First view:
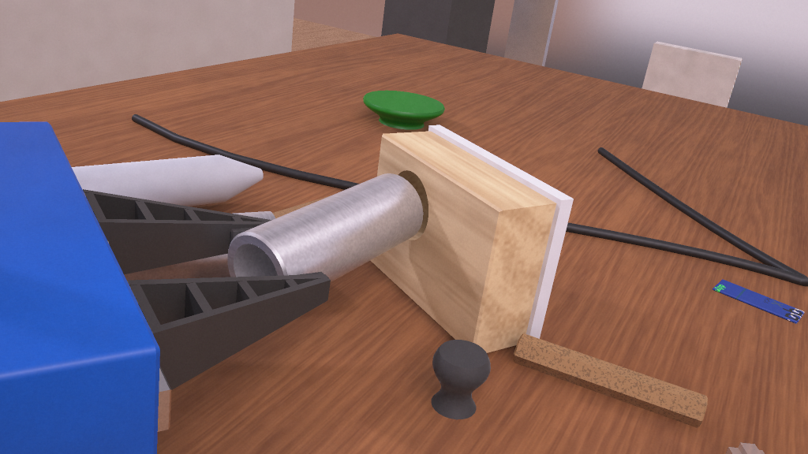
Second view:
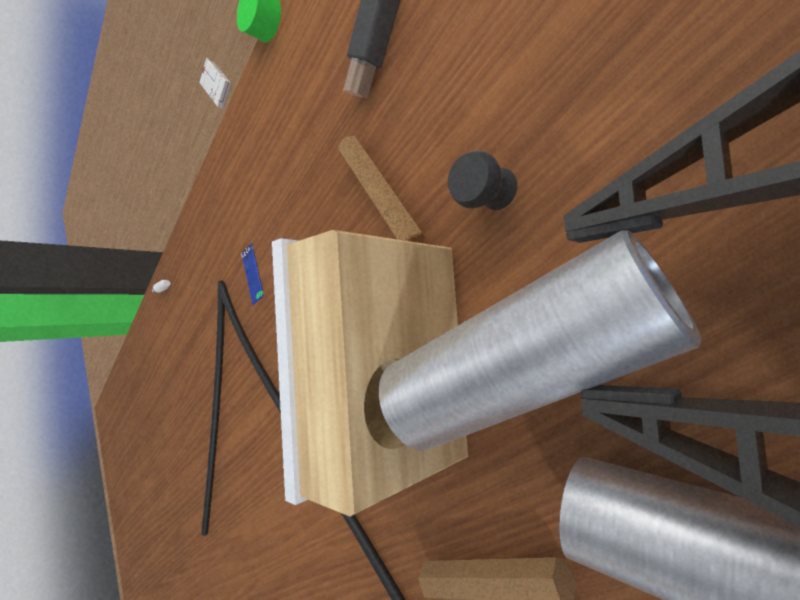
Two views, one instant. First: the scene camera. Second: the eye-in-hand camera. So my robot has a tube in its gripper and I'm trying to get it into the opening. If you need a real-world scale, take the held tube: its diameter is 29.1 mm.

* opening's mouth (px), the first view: [408, 205]
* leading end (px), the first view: [394, 207]
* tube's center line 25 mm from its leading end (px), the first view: [356, 225]
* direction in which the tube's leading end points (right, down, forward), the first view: [0.58, -0.30, 0.76]
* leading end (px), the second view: [413, 404]
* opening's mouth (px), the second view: [396, 402]
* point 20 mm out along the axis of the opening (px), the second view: [444, 407]
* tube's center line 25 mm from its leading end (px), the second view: [473, 375]
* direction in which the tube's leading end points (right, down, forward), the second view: [-0.67, 0.47, 0.57]
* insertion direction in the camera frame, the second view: [-0.73, 0.09, 0.67]
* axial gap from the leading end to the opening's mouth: 7.4 mm
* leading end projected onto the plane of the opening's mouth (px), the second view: [396, 402]
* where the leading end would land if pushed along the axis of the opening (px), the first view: [409, 205]
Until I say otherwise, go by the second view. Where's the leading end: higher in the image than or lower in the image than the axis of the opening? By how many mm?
0.1 mm higher
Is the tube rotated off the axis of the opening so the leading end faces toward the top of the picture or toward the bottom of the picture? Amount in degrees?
23 degrees down
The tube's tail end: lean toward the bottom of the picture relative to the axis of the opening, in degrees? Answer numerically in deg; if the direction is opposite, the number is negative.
-23
